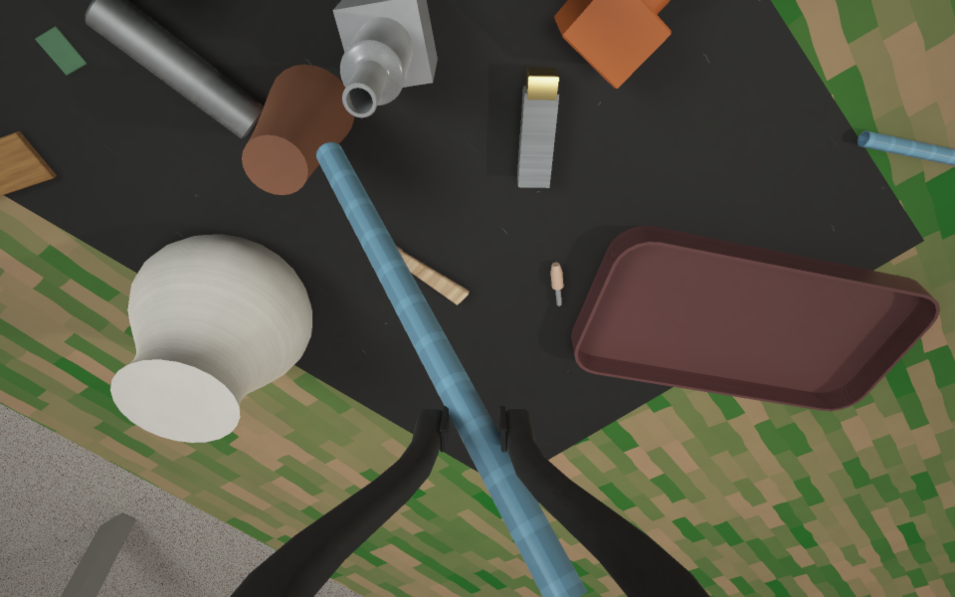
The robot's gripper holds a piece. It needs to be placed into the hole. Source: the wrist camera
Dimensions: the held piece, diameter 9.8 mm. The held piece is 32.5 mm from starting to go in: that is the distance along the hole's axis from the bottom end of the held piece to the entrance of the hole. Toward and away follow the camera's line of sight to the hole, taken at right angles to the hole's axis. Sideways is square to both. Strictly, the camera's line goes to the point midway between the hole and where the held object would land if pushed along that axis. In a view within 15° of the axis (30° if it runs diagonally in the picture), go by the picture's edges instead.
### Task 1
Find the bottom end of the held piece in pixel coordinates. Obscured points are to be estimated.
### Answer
[329, 153]

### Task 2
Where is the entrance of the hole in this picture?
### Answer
[359, 101]

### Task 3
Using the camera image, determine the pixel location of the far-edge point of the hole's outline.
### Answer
[354, 112]

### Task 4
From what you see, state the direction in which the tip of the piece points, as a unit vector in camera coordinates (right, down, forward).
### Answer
[-0.46, -0.76, 0.46]

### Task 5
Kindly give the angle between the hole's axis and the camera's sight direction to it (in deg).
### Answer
22°

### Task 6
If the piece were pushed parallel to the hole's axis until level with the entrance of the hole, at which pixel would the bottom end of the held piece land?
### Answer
[345, 120]

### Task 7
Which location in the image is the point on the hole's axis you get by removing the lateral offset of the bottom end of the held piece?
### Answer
[344, 132]

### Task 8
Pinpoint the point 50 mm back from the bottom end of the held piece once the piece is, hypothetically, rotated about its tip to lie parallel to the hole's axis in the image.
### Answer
[294, 223]

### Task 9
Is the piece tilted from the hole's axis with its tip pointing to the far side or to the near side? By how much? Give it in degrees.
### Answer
near side, 1°

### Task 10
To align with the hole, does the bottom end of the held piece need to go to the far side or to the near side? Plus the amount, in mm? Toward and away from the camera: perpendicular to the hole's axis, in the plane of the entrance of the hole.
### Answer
near side, 10.2 mm

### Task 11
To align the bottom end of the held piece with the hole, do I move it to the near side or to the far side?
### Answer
near side
